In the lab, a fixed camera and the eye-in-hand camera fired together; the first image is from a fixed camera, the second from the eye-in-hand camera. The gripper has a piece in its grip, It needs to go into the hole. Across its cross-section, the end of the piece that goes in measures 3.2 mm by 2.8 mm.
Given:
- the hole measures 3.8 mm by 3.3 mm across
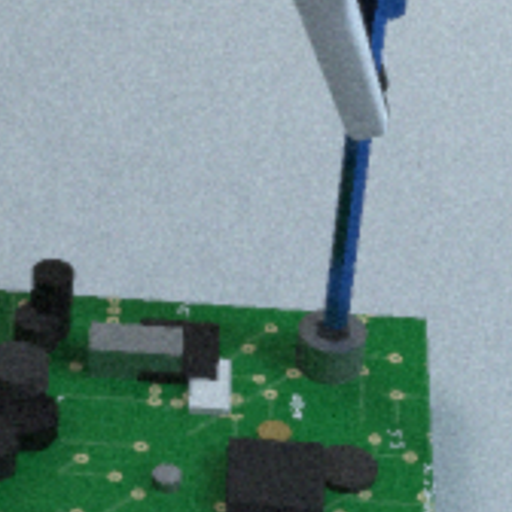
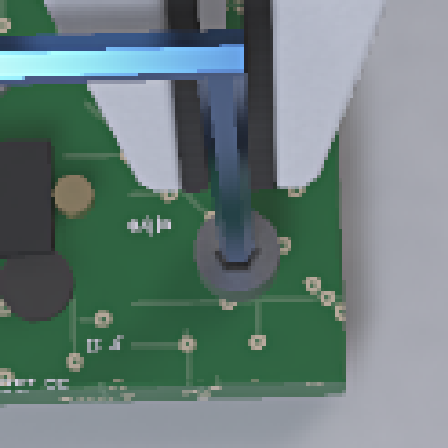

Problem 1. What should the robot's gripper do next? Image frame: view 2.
It's lined up and straight, so guide it straight in.

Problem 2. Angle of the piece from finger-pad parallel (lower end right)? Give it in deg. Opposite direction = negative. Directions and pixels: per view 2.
0
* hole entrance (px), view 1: (332, 330)
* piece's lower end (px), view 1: (335, 322)
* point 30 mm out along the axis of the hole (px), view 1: (360, 118)
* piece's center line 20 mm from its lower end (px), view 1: (352, 182)
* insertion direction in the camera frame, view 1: [-0.03, 0.74, 0.67]
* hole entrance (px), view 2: (237, 249)
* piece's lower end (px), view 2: (236, 248)
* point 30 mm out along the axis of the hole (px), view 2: (229, 165)
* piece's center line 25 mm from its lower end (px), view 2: (230, 178)
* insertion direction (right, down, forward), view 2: [0.03, 0.19, 0.98]
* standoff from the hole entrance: 1 mm
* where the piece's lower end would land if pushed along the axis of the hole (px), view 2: (236, 251)
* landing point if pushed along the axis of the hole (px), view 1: (334, 330)
